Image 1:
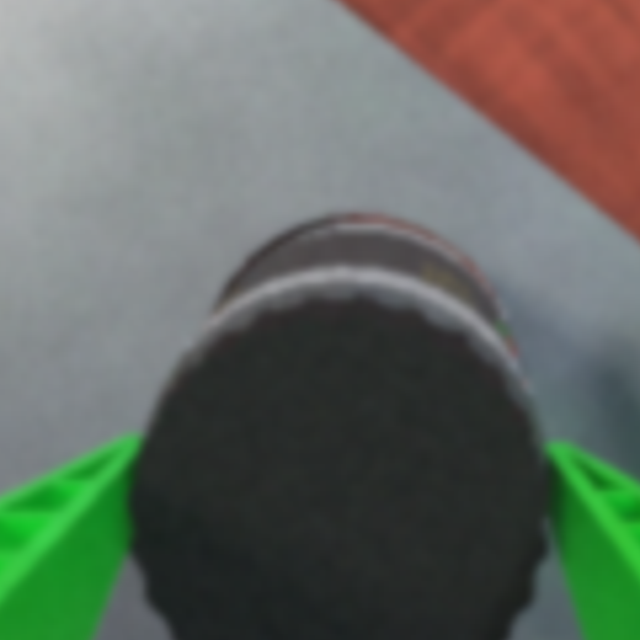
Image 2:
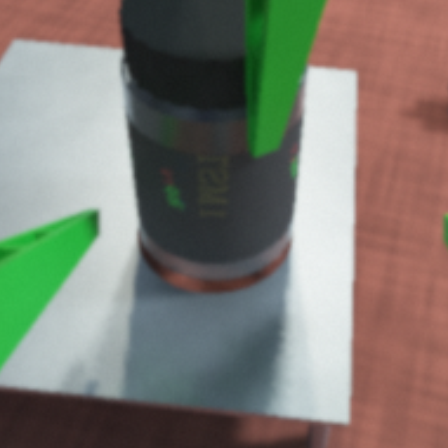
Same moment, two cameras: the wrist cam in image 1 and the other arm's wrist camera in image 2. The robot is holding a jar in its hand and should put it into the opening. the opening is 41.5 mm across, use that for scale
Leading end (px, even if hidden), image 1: (361,375)
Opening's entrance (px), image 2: (216,228)
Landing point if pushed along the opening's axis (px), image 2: (217,230)
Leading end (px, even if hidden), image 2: (217,222)
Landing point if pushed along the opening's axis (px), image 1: (362,370)
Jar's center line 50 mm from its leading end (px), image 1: (344,479)
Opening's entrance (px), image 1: (357,370)
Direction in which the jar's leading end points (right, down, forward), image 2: [-0.05, 0.75, 0.66]
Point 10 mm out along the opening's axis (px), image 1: (354,386)
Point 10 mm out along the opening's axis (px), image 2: (215,203)
